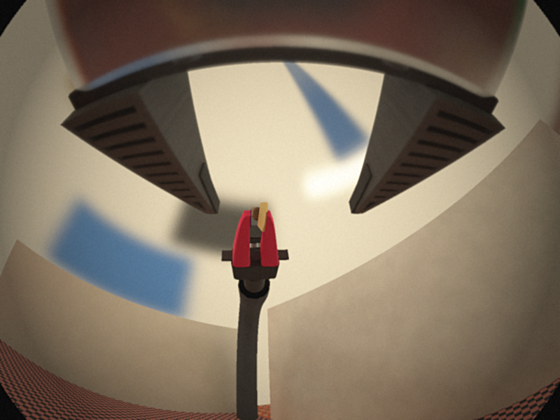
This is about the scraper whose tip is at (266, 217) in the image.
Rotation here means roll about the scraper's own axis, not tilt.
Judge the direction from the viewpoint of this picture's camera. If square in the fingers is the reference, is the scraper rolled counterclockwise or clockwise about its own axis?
clockwise

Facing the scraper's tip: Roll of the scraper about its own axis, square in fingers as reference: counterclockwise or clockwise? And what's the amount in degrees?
7° clockwise
